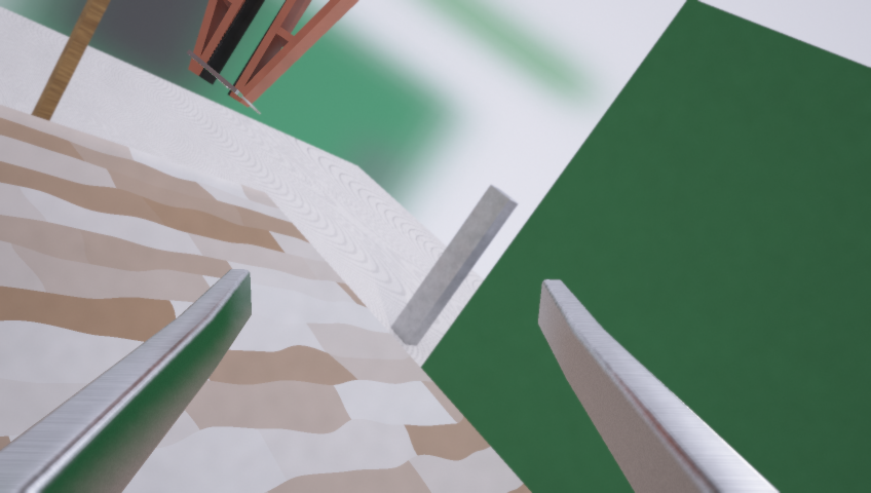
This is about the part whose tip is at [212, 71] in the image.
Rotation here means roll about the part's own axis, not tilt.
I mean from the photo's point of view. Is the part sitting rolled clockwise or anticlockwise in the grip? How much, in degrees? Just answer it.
Clockwise, 7°
